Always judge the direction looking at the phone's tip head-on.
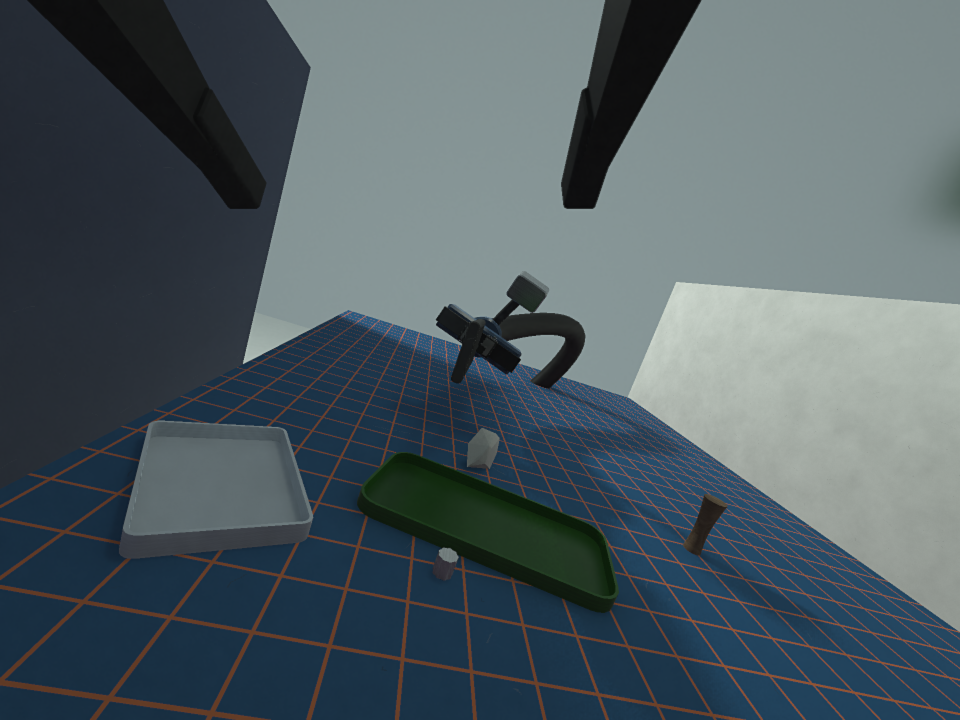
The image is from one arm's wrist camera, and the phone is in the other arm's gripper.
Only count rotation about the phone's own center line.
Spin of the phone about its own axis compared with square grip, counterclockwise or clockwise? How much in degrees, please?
16° counterclockwise
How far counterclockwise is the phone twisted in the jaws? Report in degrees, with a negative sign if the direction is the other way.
16
